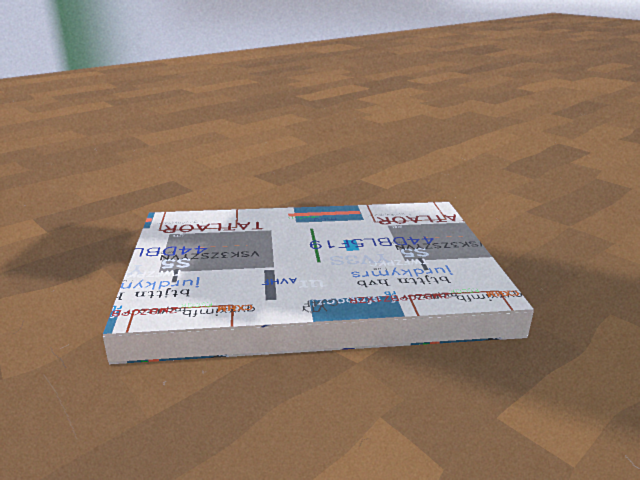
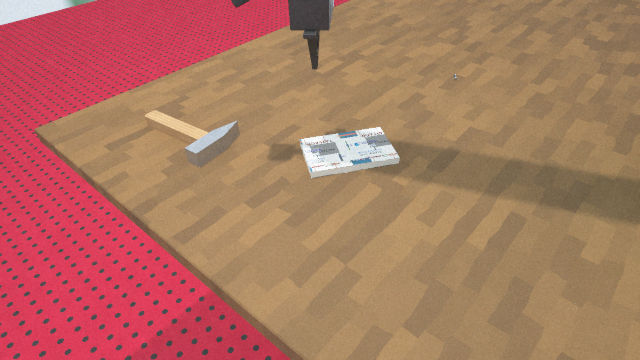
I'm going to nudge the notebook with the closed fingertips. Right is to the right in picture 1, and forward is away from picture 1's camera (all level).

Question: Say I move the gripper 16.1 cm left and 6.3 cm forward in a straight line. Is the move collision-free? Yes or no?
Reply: Yes
